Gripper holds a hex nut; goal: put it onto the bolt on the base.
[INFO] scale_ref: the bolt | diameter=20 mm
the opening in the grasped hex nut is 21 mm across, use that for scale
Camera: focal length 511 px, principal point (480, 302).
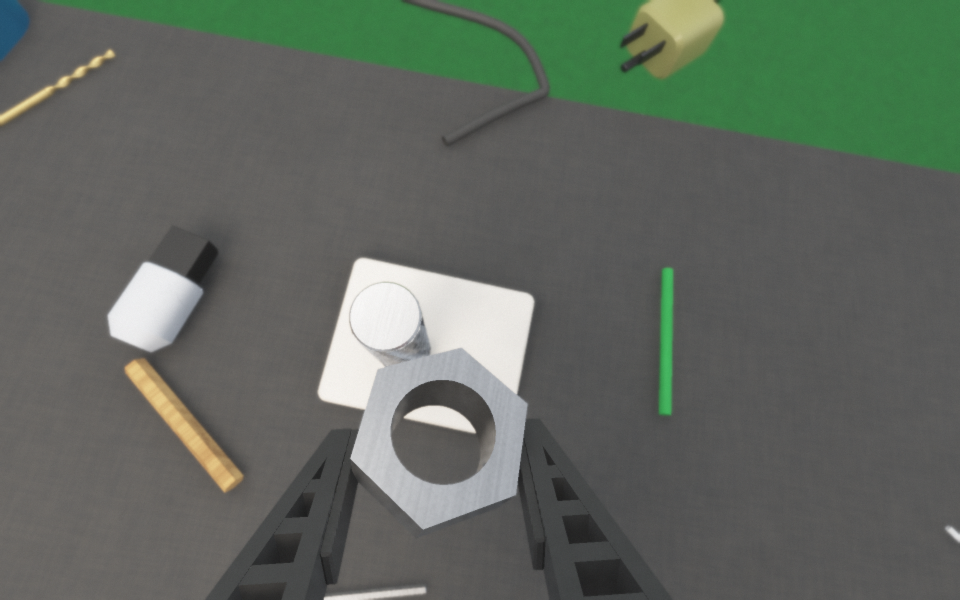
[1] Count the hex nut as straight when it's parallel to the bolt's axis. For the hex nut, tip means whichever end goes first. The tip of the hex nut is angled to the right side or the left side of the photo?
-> It is angled to the left side.
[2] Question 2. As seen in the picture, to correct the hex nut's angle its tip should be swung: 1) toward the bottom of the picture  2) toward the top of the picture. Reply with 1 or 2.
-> 2
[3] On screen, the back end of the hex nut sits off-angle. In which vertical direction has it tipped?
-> Up
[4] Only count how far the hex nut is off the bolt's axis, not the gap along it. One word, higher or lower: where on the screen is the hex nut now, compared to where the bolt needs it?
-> lower
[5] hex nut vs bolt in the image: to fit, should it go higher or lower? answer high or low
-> high
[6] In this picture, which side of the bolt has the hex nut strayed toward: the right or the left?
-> It has strayed toward the right.
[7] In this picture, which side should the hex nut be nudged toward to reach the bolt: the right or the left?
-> It should be nudged toward the left.
